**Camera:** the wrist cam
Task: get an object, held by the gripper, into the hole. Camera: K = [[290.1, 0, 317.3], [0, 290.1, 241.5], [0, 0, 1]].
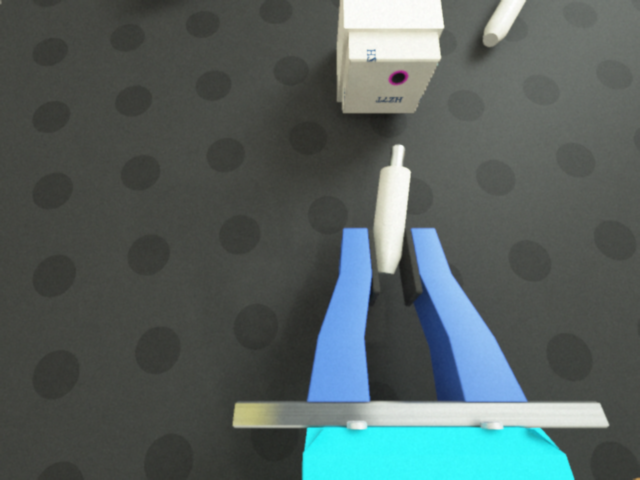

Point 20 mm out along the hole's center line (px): [401, 119]
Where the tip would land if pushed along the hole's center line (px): [393, 85]
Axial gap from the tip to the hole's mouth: 30.0 mm
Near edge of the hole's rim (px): [398, 72]

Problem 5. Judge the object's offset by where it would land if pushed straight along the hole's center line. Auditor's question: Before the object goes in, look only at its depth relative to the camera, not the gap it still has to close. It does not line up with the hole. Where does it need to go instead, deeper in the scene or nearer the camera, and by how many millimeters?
Nearer the camera, 3.5 mm

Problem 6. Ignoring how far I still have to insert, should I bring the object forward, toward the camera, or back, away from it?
I should bring it forward.
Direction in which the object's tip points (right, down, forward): [0.15, -0.98, 0.14]
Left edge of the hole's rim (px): [391, 79]

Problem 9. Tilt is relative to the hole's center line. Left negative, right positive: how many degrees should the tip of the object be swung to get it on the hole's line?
-10°
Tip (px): [398, 146]
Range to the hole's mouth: 14.4 cm
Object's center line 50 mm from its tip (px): [384, 267]

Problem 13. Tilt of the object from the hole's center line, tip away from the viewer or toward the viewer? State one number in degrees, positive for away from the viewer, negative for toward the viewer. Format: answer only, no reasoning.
-2

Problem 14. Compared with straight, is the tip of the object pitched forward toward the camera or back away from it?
The tip is pitched forward toward the camera.
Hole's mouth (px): [398, 78]
